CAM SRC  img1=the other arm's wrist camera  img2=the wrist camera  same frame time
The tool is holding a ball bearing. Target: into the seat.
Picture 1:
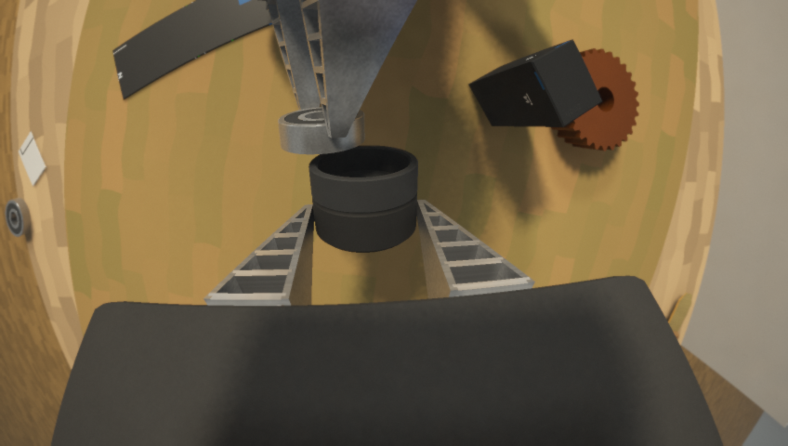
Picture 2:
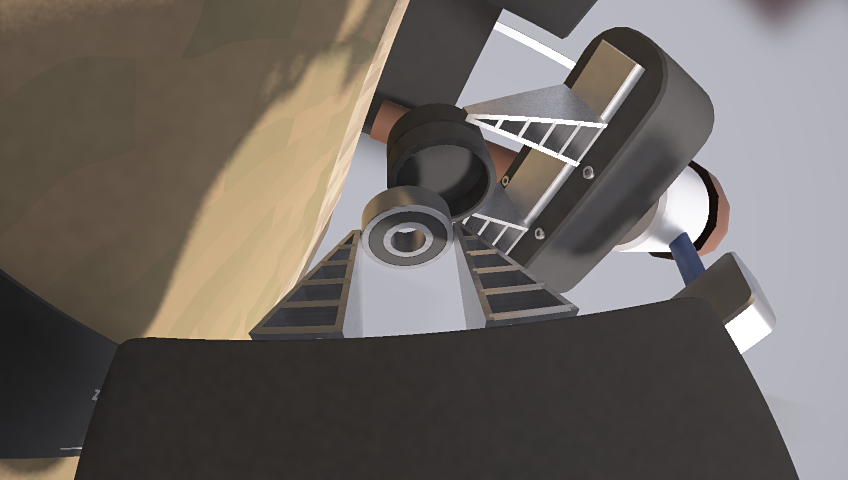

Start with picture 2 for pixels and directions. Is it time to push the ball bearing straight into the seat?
Not yet. Shift the ball bearing 12.5 mm to the right and 8.1 mm nearer to the camera. Then guide it straight in.
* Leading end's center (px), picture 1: (322, 140)
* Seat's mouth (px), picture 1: (363, 160)
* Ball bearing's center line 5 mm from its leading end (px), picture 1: (321, 125)
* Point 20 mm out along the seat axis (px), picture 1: (361, 96)
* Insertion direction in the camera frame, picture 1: [0.00, 0.88, 0.47]
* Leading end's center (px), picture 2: (406, 220)
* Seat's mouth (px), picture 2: (442, 185)
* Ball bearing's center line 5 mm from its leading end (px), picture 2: (407, 231)
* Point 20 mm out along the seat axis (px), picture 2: (451, 231)
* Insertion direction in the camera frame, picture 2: [-0.09, -0.72, 0.69]
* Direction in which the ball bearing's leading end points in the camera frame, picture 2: [-0.11, -0.72, 0.69]
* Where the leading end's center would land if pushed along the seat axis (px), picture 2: (405, 209)
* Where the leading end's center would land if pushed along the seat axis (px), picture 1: (323, 154)
